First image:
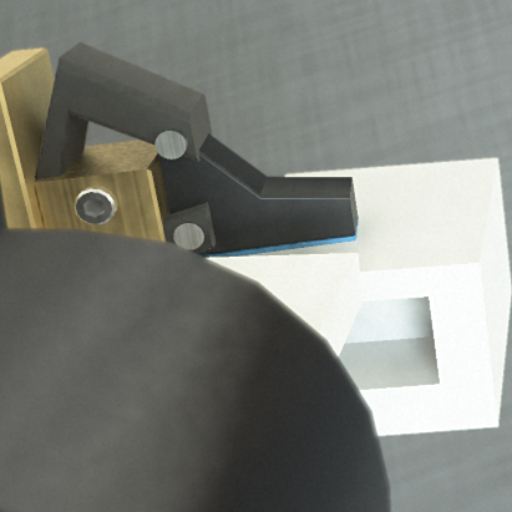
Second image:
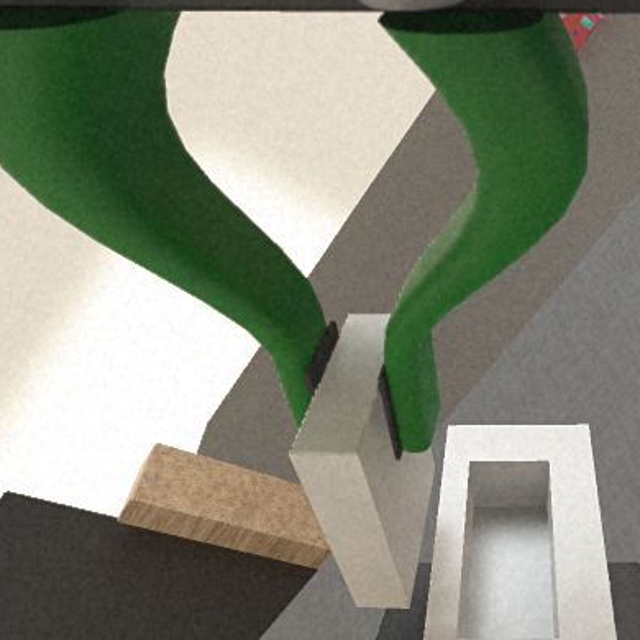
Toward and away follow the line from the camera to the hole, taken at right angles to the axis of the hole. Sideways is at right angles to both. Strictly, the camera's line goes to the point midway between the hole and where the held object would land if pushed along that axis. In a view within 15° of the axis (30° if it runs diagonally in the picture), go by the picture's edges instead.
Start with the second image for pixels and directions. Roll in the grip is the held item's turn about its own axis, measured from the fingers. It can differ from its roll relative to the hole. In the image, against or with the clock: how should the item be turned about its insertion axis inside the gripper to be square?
with the clock
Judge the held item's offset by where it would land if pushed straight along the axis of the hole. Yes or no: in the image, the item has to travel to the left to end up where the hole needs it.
No
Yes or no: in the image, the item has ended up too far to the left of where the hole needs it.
Yes
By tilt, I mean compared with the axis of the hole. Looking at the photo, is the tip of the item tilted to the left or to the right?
To the right.
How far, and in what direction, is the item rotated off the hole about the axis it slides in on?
2.8 degrees clockwise
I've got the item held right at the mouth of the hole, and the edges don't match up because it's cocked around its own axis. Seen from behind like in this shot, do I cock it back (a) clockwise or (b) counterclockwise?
b
